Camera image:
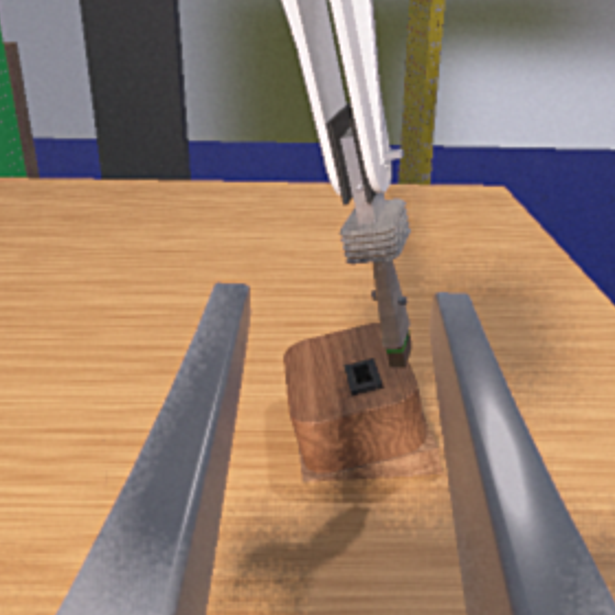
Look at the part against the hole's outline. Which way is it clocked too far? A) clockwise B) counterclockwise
A
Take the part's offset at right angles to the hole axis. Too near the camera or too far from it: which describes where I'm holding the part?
Too near the camera.
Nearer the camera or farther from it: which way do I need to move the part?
Farther from it.
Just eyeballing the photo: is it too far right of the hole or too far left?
It's too far right.
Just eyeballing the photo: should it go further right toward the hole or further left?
It should go further left.
